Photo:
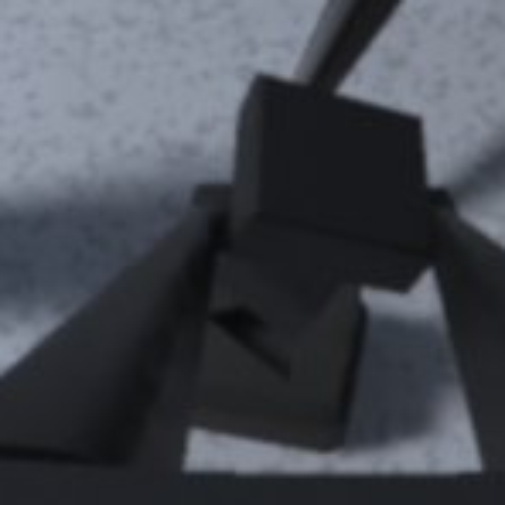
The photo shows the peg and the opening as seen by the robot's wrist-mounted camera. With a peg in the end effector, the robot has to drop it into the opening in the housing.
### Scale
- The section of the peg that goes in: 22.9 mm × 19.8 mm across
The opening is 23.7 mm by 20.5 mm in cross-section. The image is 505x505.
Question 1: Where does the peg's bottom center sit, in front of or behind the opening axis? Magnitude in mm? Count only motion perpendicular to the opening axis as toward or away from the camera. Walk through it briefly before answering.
Bottom at (263, 286), opening at (268, 325)
Gap along the axis ≈ 19.5 mm
Pushed straight in, it lands at (264, 341)
Its miss has a component of 15.8 px toward the viewer
Scale that way ≈ 4.0 px/mm
Offset = 15.8 / 4.0 = 4.0 mm
So: 4.0 mm in front
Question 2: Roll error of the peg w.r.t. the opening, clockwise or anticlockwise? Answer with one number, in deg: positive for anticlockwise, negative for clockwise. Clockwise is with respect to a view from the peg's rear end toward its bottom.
11
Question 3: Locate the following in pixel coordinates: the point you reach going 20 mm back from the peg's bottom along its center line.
(301, 228)
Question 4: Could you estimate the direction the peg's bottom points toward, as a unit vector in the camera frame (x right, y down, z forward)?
[-0.33, 0.63, 0.70]
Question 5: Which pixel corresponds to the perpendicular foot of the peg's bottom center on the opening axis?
(268, 269)
